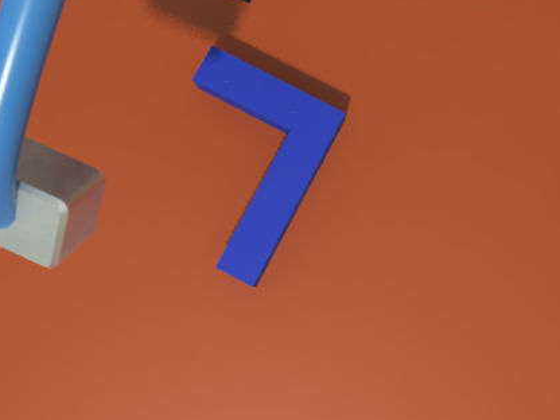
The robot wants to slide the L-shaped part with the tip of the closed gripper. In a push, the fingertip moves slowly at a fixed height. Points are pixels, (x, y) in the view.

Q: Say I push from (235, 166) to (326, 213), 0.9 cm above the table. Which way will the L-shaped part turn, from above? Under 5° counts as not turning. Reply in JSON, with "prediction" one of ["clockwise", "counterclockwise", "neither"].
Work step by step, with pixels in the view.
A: In the view, it goes mostly right.
The center of mass is at (271, 154).
The push's line passes below the center of mass.
Pushing right, below the center of mass, turns it counterclockwise.
Answer: {"prediction": "counterclockwise"}
